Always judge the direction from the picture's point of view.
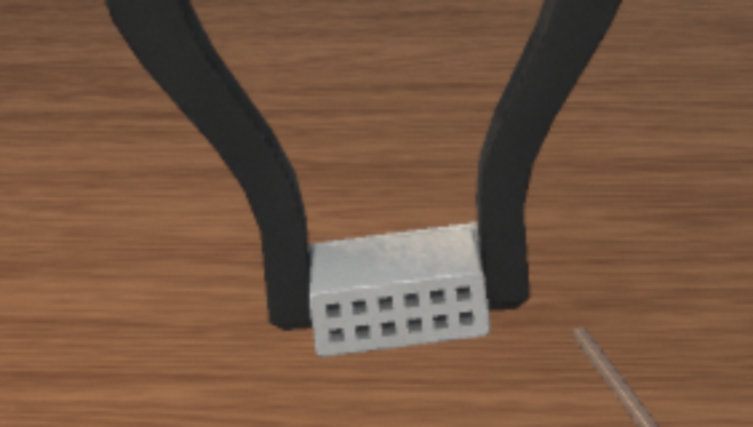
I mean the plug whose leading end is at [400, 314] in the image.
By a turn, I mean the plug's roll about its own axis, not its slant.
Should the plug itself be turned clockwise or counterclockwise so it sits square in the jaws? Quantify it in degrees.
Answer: 2° clockwise

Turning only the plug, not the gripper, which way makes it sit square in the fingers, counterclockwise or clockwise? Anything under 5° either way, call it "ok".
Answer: ok
